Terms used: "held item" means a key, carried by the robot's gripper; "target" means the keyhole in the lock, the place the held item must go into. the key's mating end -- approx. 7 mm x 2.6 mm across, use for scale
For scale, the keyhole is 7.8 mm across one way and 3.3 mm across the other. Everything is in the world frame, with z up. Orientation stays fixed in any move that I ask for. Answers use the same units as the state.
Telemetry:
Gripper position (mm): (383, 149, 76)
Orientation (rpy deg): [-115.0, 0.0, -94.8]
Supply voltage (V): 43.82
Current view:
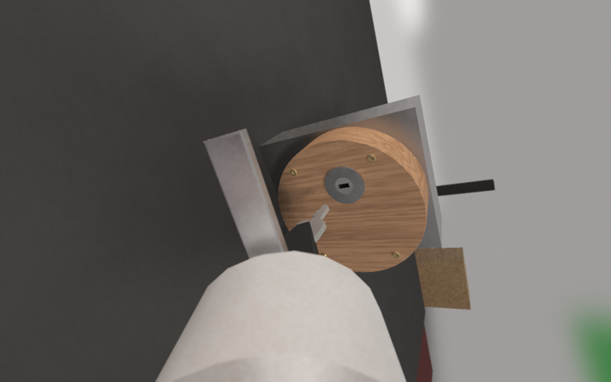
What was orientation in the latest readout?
[-115.0, 0.0, -94.8]

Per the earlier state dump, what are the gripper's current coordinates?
(383, 149, 76)
